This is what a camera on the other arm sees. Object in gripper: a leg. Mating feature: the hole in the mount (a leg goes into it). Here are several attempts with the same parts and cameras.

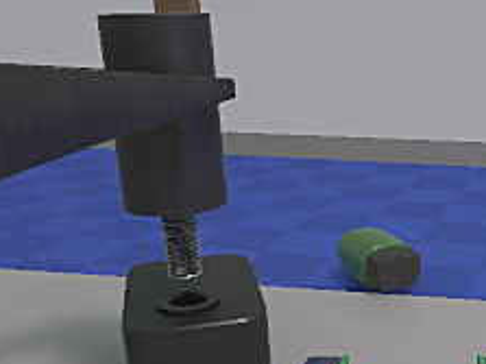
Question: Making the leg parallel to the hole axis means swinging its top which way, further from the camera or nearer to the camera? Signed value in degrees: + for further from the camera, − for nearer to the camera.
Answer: 0
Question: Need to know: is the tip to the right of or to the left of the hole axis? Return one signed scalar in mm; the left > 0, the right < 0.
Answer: 0.0
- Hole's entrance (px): (188, 298)
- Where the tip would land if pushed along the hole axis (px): (188, 298)

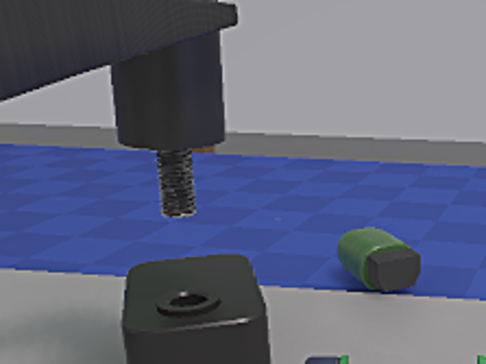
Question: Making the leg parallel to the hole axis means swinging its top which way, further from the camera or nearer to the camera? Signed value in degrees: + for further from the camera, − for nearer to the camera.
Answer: 2
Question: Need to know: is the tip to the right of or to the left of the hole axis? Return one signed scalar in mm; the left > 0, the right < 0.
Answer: -0.3
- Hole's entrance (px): (188, 298)
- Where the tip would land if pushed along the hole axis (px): (189, 298)

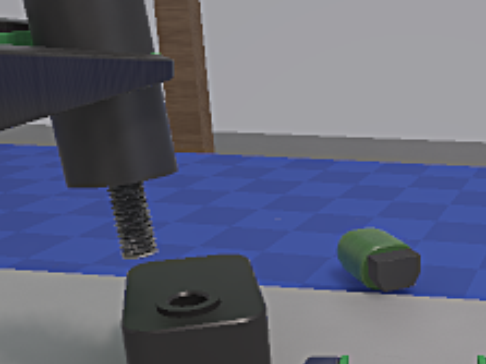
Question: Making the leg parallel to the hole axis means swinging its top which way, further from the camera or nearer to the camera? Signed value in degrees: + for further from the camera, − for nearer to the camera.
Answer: -5
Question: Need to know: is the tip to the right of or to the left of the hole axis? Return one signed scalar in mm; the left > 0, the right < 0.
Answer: 11.4
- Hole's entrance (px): (188, 298)
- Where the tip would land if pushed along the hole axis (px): (148, 312)

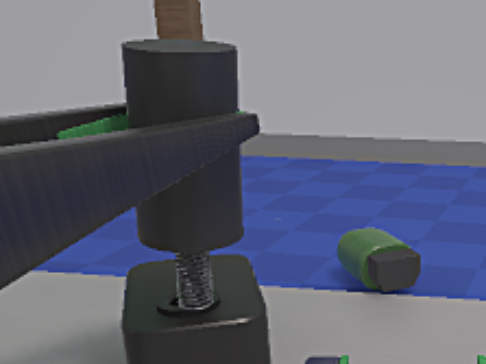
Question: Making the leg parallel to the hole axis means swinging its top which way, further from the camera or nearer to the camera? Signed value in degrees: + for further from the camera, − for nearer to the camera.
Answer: 3
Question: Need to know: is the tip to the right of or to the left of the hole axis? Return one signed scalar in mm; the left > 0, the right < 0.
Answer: -2.0
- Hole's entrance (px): (188, 298)
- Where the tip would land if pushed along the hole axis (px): (196, 305)

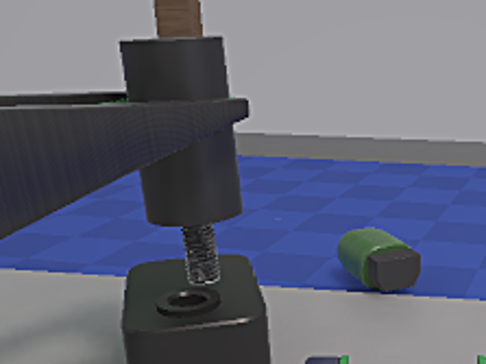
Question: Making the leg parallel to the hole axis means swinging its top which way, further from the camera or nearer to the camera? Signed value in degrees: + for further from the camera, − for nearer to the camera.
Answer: -2
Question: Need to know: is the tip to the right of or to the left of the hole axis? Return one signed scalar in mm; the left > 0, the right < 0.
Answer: -5.3
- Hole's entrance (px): (188, 298)
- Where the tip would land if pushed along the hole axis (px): (204, 283)

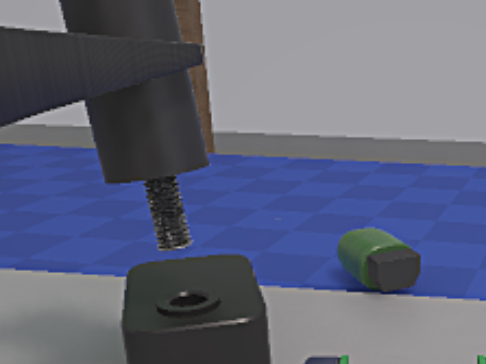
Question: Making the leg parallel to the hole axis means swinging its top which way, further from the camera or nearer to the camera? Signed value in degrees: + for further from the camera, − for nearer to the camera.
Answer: -7
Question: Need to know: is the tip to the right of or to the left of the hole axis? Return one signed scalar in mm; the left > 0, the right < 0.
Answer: 1.8
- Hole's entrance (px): (188, 298)
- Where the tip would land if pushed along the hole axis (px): (182, 301)

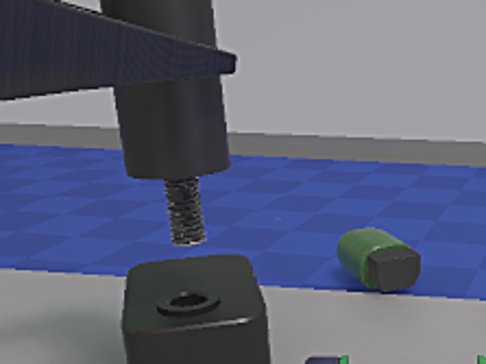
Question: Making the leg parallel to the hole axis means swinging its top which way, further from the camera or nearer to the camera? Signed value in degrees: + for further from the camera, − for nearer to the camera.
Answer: -1
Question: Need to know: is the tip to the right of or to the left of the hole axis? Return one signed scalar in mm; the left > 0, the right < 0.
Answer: -2.1
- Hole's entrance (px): (188, 298)
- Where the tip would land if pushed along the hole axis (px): (195, 296)

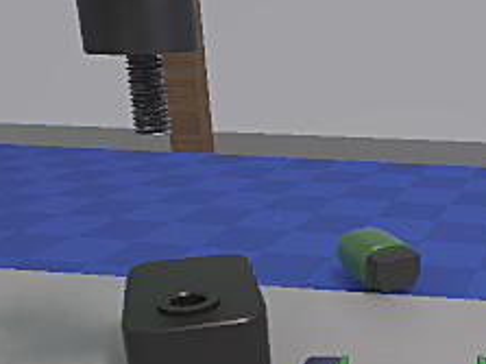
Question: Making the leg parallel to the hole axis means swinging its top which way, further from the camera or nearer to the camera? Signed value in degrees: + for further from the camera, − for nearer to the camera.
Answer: 0
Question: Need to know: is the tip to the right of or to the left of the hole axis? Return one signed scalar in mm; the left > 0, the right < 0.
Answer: 3.9
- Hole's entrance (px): (188, 298)
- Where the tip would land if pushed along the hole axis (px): (174, 303)
